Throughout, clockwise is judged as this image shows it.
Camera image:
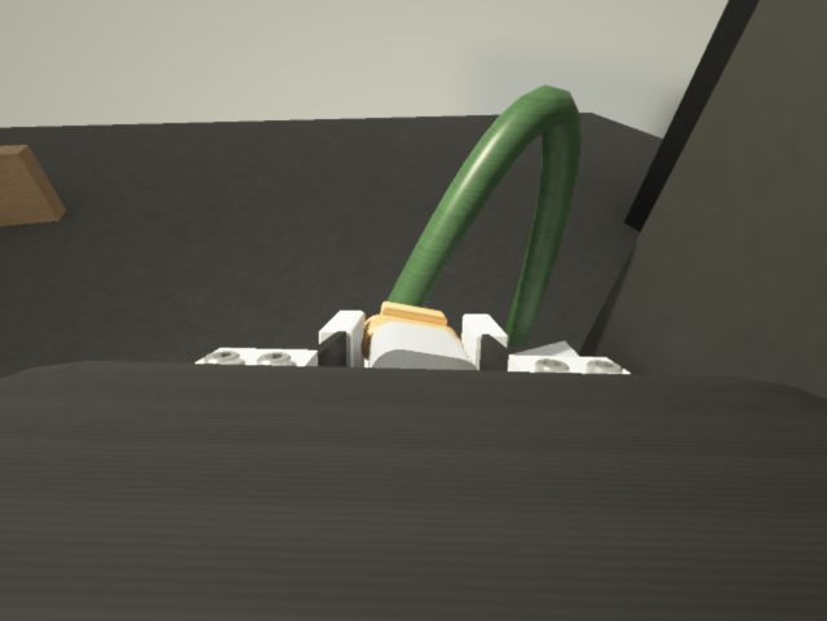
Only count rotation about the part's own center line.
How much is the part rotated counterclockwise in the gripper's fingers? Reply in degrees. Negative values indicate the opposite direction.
-10
